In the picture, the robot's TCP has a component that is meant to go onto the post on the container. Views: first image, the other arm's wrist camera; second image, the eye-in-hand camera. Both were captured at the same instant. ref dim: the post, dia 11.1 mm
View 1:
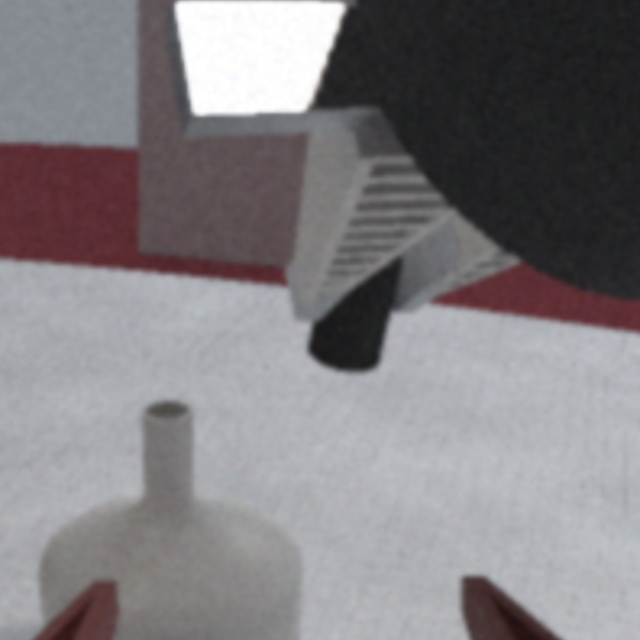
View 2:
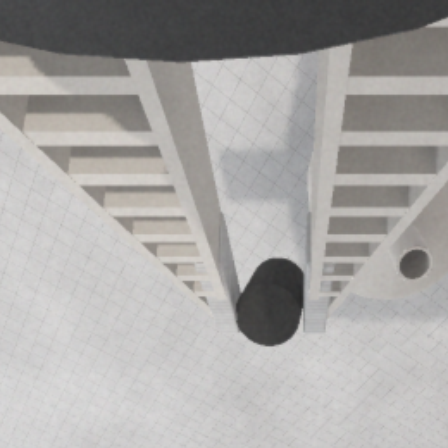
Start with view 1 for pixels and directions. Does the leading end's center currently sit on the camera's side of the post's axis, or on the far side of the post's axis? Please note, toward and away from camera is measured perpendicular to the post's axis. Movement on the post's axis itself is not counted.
Far side
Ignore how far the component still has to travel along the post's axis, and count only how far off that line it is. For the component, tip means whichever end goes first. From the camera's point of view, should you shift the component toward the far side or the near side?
The near side
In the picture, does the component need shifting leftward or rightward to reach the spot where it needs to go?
It needs shifting leftward.
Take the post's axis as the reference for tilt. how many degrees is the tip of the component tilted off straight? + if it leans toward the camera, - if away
-5.6°
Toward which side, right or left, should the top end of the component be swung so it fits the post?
left
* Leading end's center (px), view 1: (343, 356)
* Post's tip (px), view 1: (167, 410)
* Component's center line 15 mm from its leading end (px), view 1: (356, 294)
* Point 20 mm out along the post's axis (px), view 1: (166, 319)
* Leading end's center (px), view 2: (279, 285)
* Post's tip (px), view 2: (414, 264)
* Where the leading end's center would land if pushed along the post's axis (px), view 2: (279, 276)
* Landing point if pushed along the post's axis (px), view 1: (341, 383)
